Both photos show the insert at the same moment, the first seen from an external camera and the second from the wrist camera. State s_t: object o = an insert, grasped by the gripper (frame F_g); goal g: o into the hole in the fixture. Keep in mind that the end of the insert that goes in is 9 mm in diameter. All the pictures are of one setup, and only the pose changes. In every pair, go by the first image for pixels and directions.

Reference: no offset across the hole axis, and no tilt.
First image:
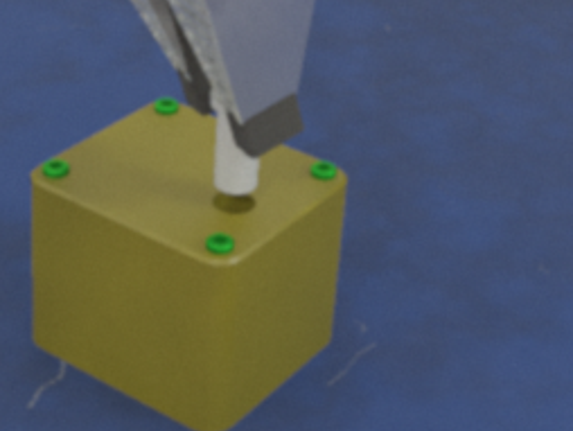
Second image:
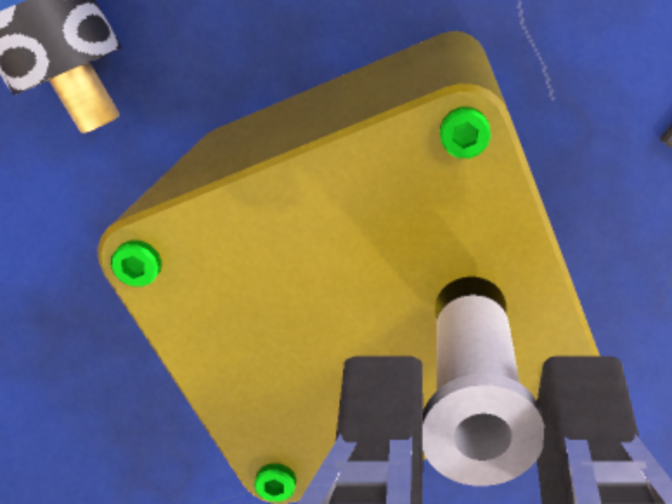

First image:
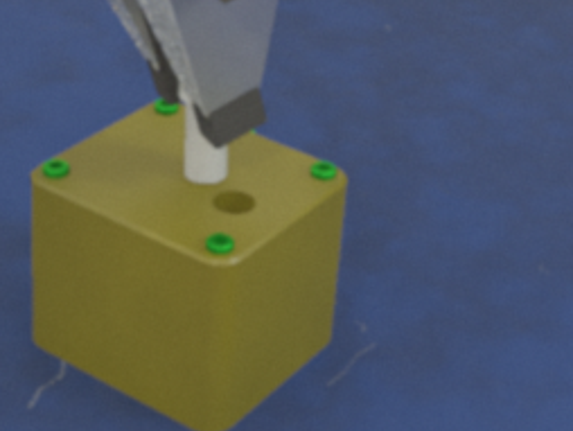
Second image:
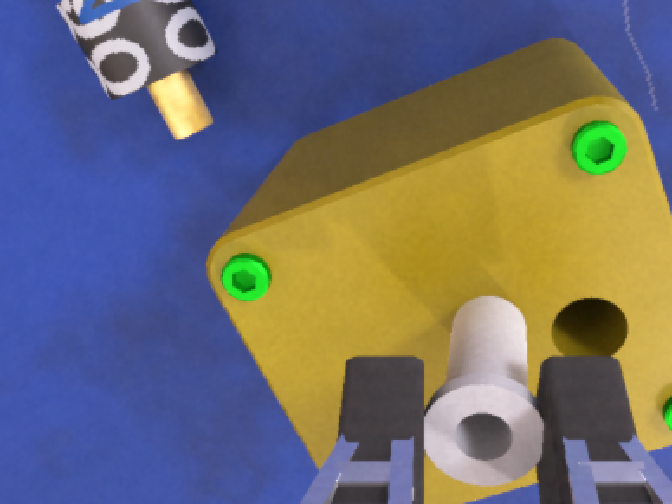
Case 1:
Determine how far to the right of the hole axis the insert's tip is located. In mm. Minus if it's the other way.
-6.4
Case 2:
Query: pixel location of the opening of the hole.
(234, 202)
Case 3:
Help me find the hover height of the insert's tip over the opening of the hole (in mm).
0.4

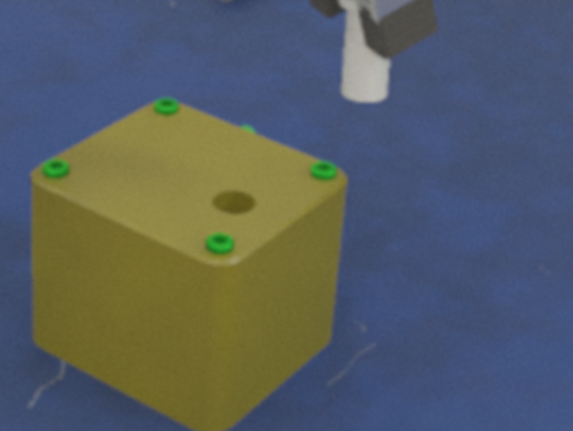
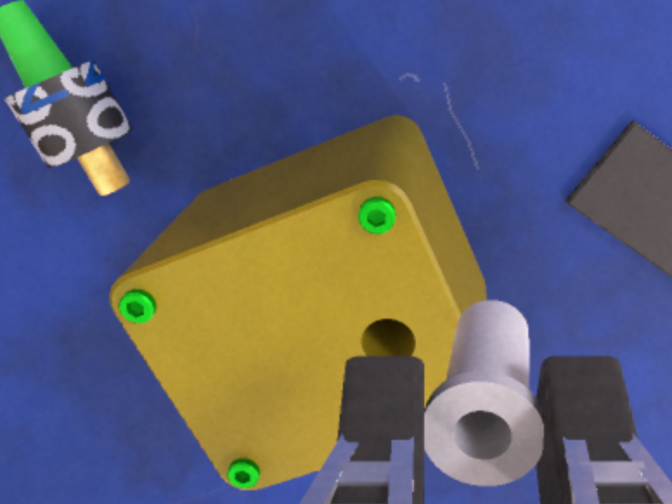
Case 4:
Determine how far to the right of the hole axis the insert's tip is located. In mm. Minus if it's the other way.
+24.8
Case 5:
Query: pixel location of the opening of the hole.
(234, 202)
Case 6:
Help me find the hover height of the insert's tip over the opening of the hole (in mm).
29.2

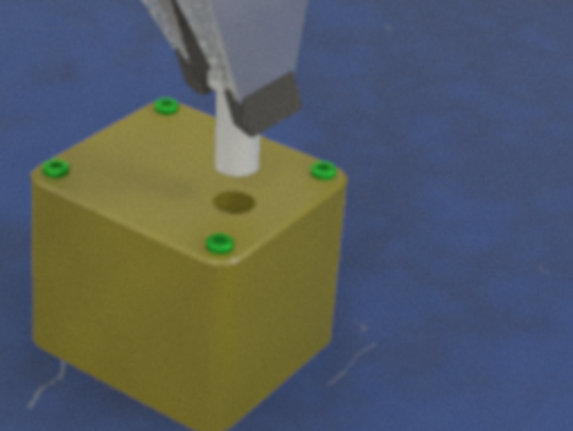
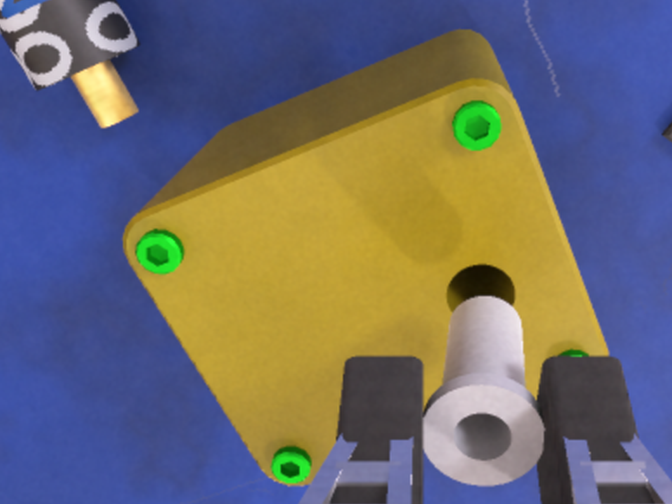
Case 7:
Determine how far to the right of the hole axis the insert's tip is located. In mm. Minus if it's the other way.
+0.1
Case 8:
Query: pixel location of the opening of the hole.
(234, 202)
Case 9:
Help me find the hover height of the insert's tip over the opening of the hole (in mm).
8.9
